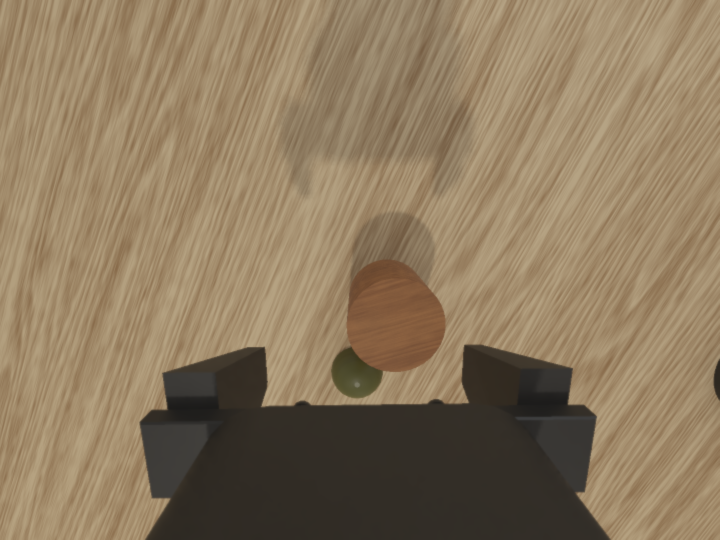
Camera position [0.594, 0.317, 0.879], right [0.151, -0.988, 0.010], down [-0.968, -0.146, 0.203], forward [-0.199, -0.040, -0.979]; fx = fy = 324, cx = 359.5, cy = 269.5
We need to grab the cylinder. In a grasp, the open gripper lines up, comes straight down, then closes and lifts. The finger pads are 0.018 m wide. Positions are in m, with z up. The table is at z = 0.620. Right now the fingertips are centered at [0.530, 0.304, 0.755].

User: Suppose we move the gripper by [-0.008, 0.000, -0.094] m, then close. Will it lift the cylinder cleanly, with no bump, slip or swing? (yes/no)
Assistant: no
